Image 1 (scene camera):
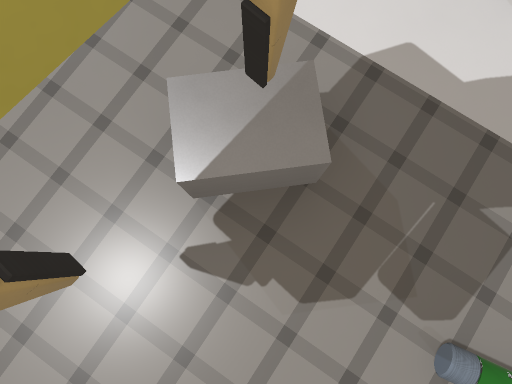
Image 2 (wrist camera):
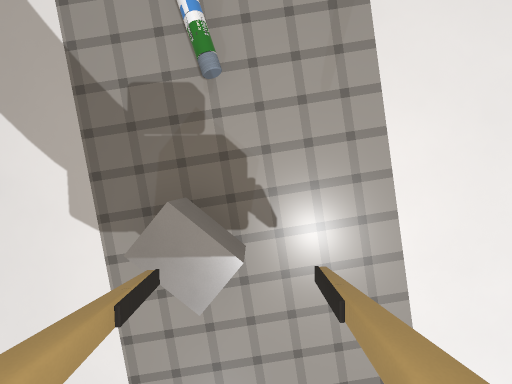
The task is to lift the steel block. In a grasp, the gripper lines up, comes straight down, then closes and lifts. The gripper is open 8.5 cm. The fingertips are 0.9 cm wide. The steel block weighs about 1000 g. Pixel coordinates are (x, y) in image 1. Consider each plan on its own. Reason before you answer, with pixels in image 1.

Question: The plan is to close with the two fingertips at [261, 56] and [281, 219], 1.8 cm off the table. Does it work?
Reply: Way in: clear.
The fingers overlap it by 2.3 cm from their tips.
Width at the pads: 4.7 cm
Once gripped, the pads press on it head-on.
Weight: about 1000 g
Center of mass: [248, 135], 1.1 cm horizontally from the middle of where it's gripped
The pads can hold that.
Answer: Yes

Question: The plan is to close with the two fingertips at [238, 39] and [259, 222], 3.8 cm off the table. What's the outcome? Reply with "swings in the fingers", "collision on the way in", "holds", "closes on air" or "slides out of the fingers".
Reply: Way in: clear.
The fingers overlap it by 0.4 cm from their tips.
Width at the pads: 4.7 cm
Once gripped, the pads press on it head-on.
Weight: about 1000 g
Center of mass: [248, 135], 0.1 cm horizontally from the middle of where it's gripped
The pads can hold that.
Answer: holds
